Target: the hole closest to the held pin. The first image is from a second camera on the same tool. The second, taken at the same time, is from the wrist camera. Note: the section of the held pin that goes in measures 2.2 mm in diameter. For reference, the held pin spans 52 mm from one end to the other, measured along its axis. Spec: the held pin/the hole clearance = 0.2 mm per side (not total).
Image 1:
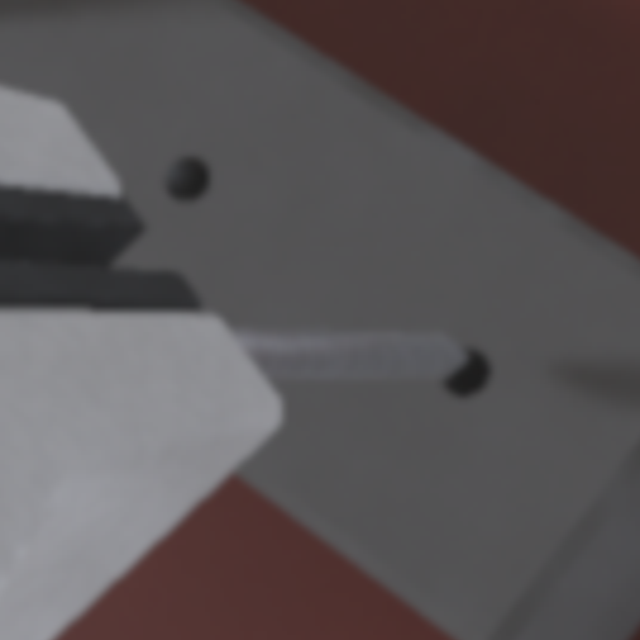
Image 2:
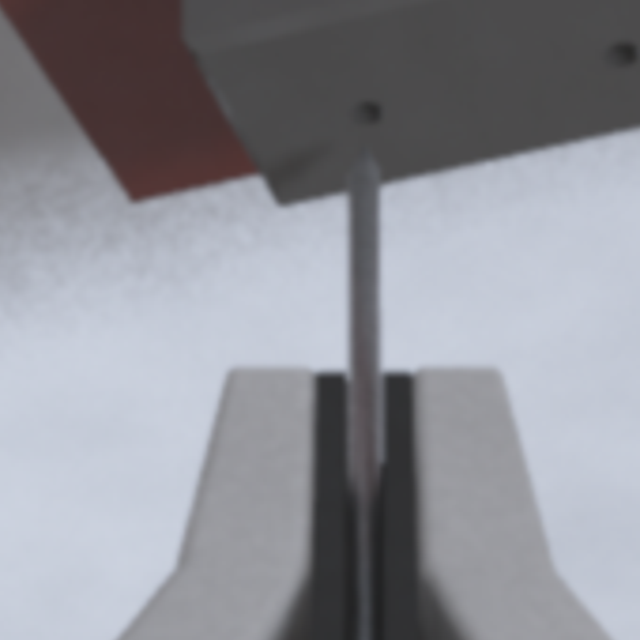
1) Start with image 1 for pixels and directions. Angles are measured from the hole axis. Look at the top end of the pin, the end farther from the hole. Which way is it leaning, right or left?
Left
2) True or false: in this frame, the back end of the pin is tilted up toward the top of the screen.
False
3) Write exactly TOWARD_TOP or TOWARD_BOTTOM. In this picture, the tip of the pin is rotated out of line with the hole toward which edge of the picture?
TOWARD_TOP
